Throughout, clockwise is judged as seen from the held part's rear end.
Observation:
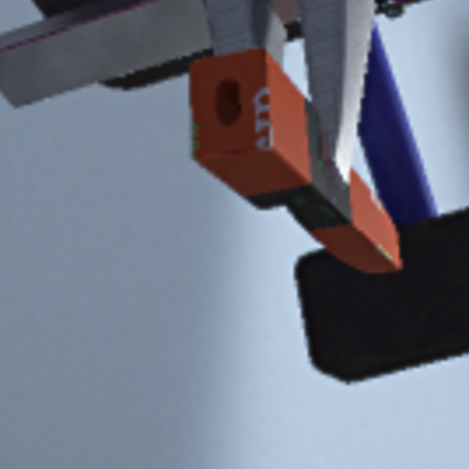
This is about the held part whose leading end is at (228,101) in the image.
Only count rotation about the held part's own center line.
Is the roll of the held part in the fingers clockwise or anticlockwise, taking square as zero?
anticlockwise
